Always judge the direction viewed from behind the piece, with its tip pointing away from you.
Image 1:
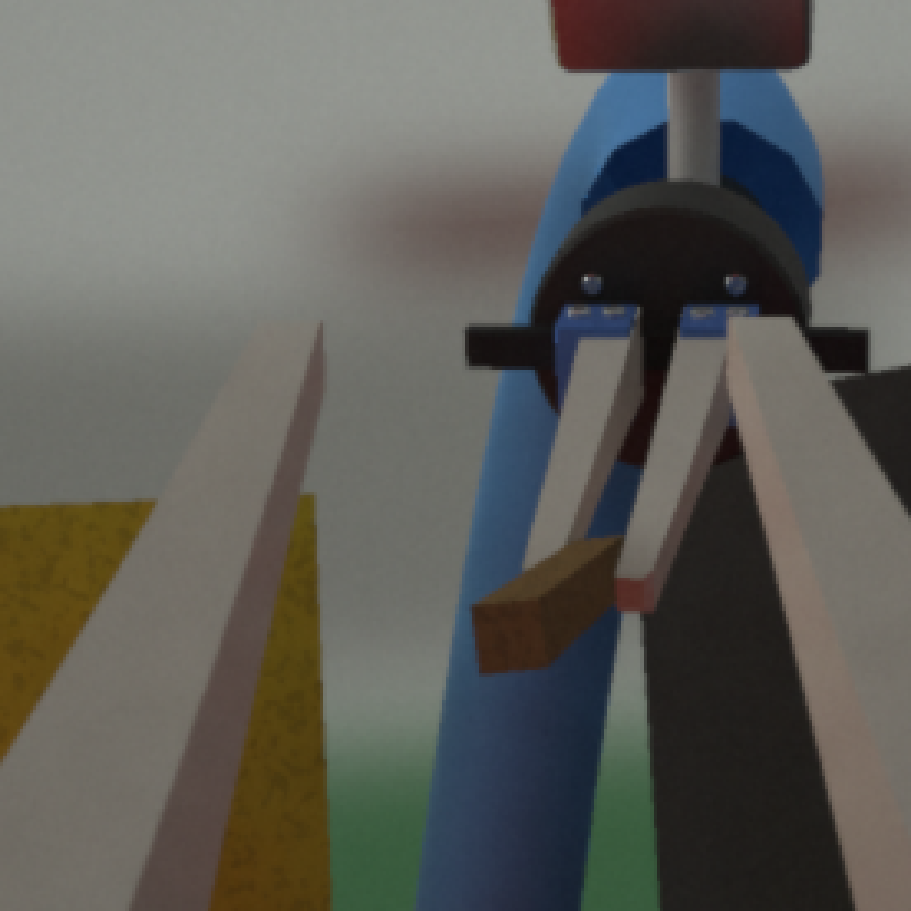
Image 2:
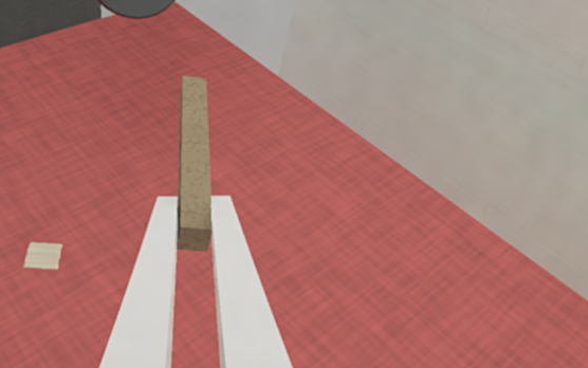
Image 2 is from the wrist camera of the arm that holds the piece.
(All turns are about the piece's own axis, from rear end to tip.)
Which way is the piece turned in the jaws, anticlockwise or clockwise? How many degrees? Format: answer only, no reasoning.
8 degrees clockwise

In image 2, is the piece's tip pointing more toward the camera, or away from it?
Away
